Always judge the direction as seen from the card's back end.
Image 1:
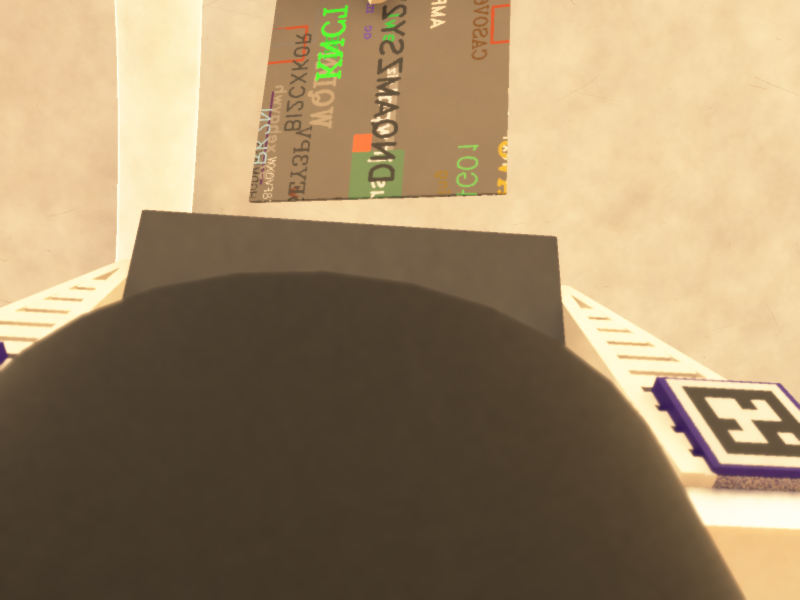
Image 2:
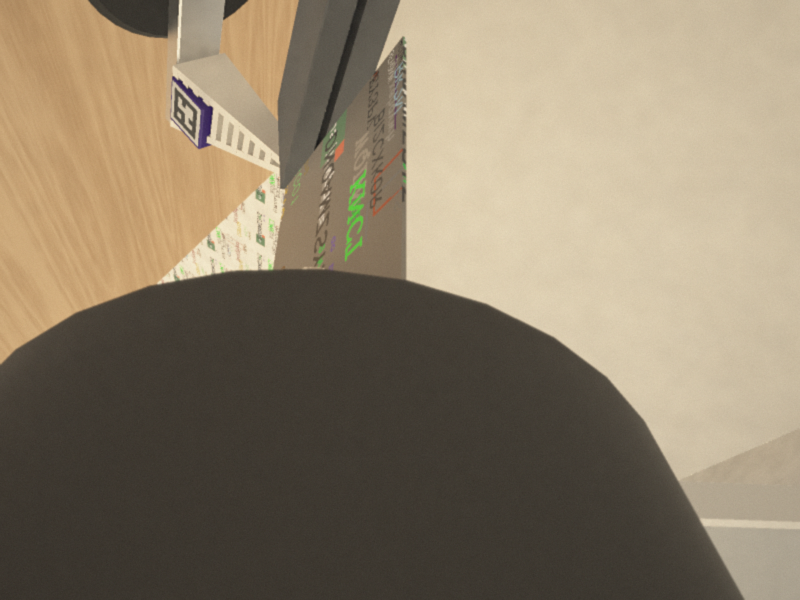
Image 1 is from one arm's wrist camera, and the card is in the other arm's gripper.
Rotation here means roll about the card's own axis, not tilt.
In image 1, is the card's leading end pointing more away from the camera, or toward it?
toward
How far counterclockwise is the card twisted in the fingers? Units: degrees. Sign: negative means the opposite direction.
-30
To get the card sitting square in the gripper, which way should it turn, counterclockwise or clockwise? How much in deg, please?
30 degrees counterclockwise
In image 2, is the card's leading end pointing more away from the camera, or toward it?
away
